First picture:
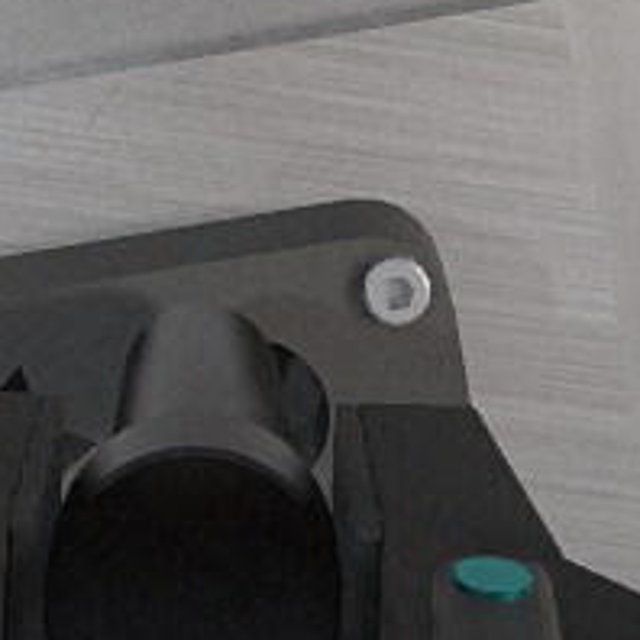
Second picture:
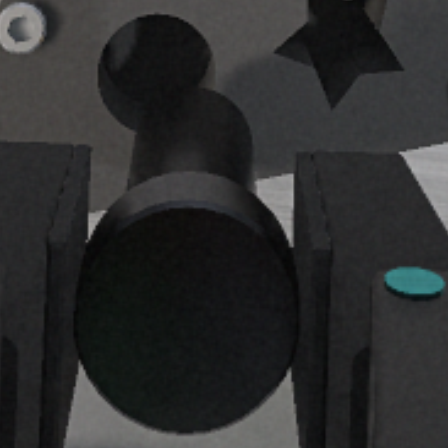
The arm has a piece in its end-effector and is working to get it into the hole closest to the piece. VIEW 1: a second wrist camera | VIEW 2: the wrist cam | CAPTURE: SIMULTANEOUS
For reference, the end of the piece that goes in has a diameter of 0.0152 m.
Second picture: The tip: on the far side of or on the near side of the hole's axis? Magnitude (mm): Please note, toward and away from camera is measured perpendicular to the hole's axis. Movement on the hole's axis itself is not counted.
far side, 6.9 mm
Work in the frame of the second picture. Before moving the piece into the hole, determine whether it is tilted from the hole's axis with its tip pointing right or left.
right
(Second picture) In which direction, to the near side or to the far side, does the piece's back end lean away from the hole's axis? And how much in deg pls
far side, 1.4 degrees
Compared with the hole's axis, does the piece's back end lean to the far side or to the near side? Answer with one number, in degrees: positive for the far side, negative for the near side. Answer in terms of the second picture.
1.4
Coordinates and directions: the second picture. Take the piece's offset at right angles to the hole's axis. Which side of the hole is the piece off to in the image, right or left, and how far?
Right, 4.5 mm
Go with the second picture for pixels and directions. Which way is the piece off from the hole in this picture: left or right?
right
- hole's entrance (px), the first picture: (251, 418)
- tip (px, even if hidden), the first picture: (201, 380)
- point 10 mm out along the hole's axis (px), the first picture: (249, 458)
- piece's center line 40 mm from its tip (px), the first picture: (194, 563)
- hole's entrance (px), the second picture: (156, 74)
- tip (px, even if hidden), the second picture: (193, 145)
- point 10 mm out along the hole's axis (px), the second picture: (156, 95)
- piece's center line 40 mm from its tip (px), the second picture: (188, 288)
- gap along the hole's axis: 8.3 mm
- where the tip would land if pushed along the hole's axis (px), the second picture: (191, 125)
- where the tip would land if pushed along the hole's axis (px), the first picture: (205, 350)
